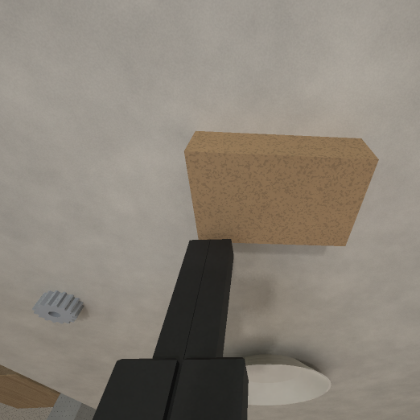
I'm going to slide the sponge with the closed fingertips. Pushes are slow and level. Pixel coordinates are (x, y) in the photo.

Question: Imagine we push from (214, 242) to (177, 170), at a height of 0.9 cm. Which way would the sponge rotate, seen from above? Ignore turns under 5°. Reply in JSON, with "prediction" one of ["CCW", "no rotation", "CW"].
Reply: {"prediction": "CW"}
